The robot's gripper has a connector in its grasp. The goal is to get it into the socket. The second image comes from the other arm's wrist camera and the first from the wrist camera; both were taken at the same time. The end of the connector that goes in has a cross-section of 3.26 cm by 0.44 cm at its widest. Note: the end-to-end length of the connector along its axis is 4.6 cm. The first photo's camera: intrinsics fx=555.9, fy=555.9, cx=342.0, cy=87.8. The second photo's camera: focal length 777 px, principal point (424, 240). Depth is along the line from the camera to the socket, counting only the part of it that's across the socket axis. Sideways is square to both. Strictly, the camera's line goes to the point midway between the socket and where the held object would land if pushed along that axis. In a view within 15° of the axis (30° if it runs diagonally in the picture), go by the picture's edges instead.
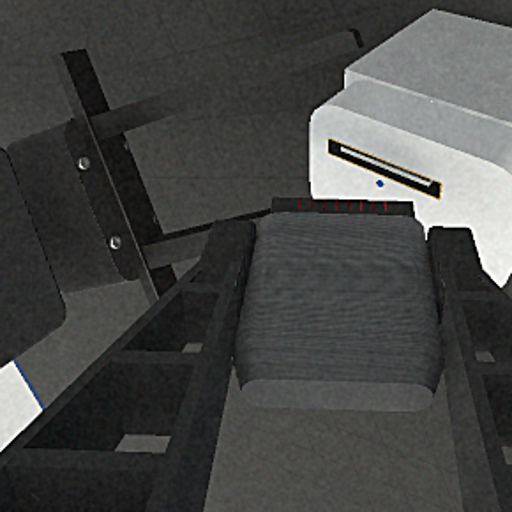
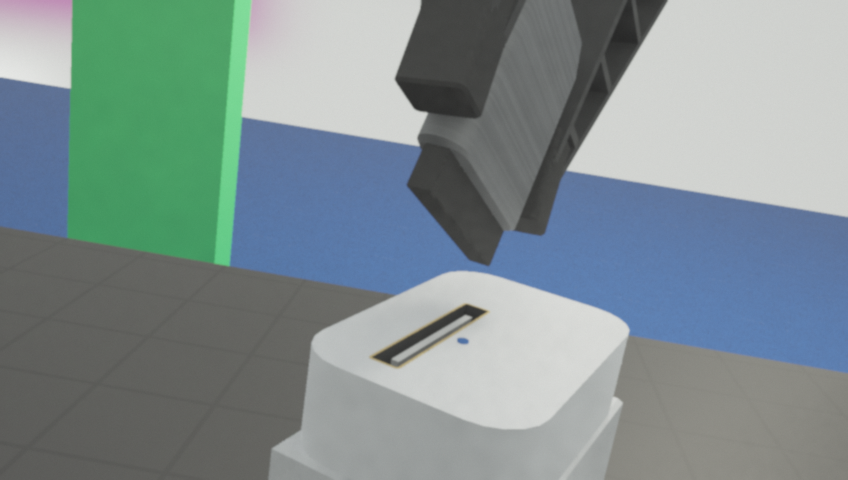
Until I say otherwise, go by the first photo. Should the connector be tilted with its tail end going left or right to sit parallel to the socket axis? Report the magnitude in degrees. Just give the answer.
27 degrees left

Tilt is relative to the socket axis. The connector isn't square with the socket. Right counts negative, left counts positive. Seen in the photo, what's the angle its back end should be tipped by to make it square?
27°

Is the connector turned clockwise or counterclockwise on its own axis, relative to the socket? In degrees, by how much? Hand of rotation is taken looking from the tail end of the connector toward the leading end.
0 degrees
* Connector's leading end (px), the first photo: (342, 205)
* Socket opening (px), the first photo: (381, 167)
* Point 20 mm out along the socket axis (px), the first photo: (338, 210)
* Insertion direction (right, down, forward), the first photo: [0.55, -0.40, 0.73]
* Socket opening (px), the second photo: (435, 332)
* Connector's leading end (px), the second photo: (451, 230)
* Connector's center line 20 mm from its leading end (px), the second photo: (497, 124)
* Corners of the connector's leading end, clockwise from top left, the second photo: (405, 185), (431, 192), (489, 267), (468, 260)
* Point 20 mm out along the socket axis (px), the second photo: (454, 219)
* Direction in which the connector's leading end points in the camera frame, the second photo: [-0.39, 0.90, -0.22]
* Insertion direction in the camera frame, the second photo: [-0.15, 0.95, 0.28]
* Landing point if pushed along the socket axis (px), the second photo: (434, 332)
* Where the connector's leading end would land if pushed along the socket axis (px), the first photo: (381, 166)

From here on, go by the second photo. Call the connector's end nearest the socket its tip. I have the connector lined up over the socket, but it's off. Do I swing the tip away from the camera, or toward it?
Away from the camera.

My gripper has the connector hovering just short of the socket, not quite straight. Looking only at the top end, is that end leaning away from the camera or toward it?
Away from the camera.

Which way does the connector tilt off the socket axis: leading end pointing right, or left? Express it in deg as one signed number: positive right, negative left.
-13

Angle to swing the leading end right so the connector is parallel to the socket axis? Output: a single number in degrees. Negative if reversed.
13

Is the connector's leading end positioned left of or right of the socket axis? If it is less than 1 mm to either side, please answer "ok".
ok

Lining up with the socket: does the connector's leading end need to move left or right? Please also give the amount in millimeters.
0.1 mm right
